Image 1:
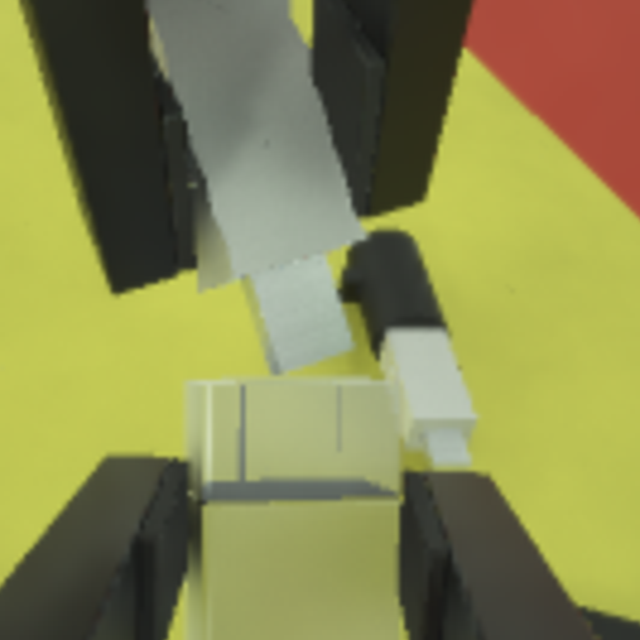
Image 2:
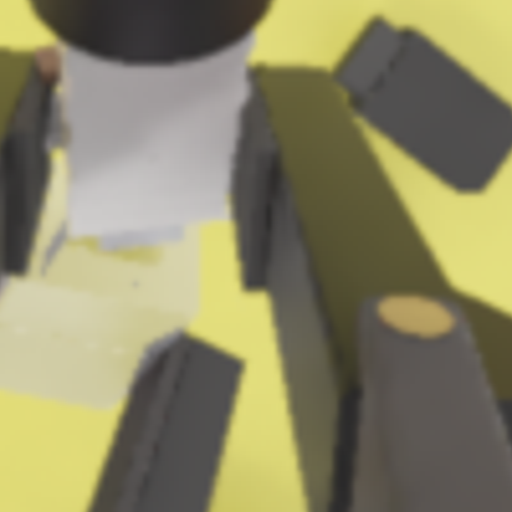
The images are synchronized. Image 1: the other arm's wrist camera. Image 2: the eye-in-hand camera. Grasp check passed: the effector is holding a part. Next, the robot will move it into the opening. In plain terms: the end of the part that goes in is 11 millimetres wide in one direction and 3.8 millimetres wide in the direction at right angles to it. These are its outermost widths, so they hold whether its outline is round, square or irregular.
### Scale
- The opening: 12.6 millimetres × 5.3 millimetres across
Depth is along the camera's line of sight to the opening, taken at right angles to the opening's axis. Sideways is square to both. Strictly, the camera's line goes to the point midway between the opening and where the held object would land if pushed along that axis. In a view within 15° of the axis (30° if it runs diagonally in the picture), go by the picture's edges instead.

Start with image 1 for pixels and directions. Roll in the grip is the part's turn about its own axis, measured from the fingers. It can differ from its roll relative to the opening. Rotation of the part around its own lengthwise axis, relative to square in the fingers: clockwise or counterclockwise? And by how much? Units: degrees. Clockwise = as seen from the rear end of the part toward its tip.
Counterclockwise, 11°
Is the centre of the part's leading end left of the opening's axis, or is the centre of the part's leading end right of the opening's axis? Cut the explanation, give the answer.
Right
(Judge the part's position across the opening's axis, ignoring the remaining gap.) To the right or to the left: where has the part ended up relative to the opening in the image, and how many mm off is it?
To the right, 3.0 mm
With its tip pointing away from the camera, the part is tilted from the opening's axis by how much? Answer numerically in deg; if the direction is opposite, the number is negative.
+3
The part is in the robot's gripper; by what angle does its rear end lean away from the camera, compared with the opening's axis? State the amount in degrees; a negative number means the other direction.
-3
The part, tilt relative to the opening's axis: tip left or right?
Right
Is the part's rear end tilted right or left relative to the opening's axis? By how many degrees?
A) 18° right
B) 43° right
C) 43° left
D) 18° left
D
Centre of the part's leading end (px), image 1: x=312, y=362
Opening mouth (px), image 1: x=289, y=381
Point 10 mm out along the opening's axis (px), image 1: x=289, y=304
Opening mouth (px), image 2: x=113, y=234
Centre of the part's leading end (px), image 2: x=139, y=234
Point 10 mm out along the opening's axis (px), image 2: x=137, y=199
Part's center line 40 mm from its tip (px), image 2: x=148, y=44
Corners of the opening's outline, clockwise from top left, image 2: x=70, y=206, x=157, y=226, x=156, y=262, x=66, y=242
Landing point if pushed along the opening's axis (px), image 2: x=133, y=242
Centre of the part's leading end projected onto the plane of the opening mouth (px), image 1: x=312, y=381
